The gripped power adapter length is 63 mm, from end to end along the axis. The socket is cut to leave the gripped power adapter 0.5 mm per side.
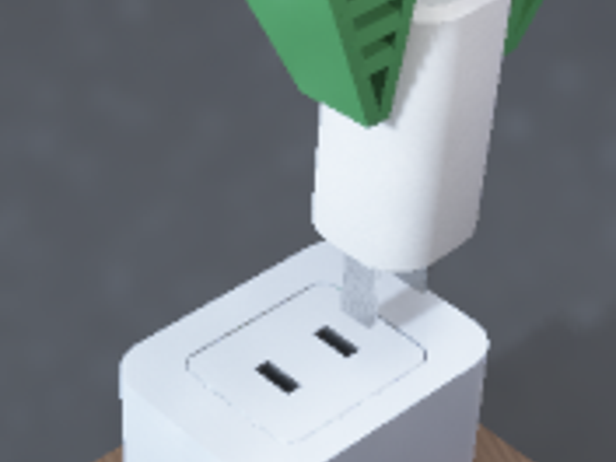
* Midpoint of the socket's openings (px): x=307, y=359
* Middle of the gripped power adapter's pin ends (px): x=384, y=301
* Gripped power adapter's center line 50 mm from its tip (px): x=415, y=39
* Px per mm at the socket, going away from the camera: 4.3
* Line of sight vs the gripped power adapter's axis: 49°
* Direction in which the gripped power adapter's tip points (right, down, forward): [-0.06, 0.73, 0.68]
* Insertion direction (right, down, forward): [-0.04, 0.74, 0.67]
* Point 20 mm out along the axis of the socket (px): x=311, y=261
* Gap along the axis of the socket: 3.5 mm
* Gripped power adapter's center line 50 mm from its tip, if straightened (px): x=405, y=37

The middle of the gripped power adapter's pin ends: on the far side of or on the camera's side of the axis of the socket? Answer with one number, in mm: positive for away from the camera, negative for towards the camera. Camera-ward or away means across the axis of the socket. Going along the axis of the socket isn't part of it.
11.0

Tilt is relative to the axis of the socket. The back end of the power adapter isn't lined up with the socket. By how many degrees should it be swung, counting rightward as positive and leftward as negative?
-2°

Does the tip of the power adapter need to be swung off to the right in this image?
Yes.
